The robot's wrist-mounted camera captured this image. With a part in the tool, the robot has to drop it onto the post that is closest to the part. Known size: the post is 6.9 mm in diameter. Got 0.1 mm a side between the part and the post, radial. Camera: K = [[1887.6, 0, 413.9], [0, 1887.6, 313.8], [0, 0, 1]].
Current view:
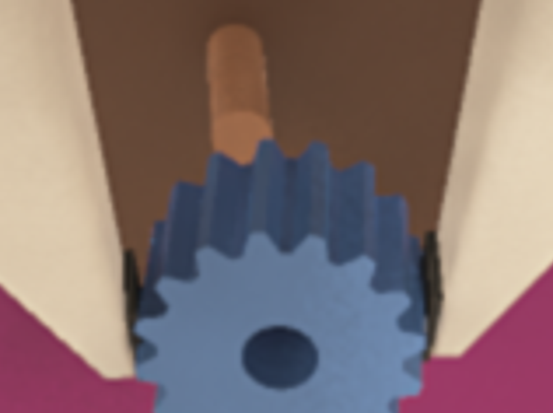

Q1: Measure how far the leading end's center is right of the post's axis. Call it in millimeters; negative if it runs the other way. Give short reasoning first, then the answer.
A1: Leading end at (286, 257), post at (242, 138)
Gap along the axis ≈ 32.8 mm
Pushed straight on, it lands at (269, 109)
Its miss has a component of 30.1 px right
Scale that way ≈ 8.76 px/mm
Offset = 30.1 / 8.76 = 3.4 mm
So: 3.4

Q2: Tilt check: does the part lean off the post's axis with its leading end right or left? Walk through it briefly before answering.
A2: Leading end at (286, 257)
10 mm back along its center line: (282, 312)
If it were straight, that would be at (292, 311)
The difference has a component of 9.4 px left
At about 10.53 px/mm, that's 9.4 / 10.53 = 0.9 mm
Its back end leans asin(0.9 / 10) = 5° that way, so its leading end points right
So: Right

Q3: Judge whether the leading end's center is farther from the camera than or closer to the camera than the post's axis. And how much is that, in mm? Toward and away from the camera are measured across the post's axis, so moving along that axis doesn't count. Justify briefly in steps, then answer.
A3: Leading end at (286, 257), post at (242, 138)
Gap along the axis ≈ 32.8 mm
Pushed straight on, it lands at (269, 109)
Its miss has a component of 26.3 px closer to the camera
Scale that way ≈ 7.82 px/mm
Offset = 26.3 / 7.82 = 3.4 mm
So: Closer, 3.4 mm

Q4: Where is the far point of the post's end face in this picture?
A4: (245, 164)

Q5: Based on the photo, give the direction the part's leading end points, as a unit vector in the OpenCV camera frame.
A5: [-0.02, -0.54, 0.84]
